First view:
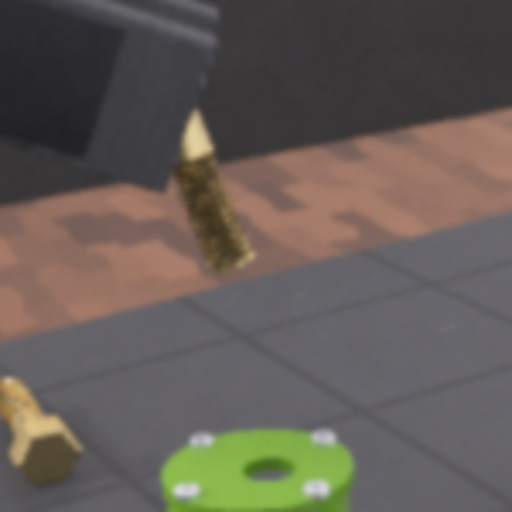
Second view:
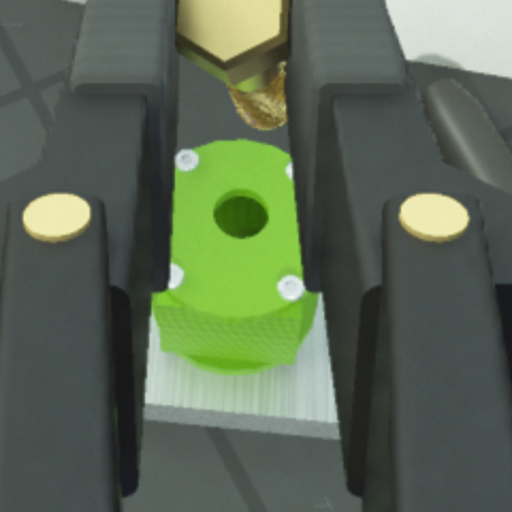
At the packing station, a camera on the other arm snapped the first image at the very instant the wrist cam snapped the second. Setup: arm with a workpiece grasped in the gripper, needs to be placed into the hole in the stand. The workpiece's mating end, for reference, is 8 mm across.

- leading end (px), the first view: [232, 265]
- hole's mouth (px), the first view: [269, 469]
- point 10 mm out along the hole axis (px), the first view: [264, 414]
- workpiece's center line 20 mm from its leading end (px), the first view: [184, 148]
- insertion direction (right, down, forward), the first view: [0.08, 0.94, 0.34]
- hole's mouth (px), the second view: [241, 213]
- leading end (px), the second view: [266, 102]
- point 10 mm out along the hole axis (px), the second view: [242, 182]
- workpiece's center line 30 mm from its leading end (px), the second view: [238, 28]
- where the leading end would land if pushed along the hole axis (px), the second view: [258, 230]
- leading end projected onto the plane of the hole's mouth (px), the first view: [249, 477]
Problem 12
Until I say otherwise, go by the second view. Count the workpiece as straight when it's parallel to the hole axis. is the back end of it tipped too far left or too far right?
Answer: left
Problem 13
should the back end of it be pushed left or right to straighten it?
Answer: right
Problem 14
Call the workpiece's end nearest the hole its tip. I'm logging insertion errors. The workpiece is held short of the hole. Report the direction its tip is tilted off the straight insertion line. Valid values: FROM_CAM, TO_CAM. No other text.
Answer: FROM_CAM
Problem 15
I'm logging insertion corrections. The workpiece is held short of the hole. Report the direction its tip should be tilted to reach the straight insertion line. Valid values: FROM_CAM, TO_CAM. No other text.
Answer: TO_CAM
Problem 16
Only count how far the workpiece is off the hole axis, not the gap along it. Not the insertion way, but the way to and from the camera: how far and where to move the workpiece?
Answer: 3.0 mm farther from the camera
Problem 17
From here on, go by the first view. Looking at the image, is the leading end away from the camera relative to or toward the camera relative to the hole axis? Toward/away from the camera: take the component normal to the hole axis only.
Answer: toward
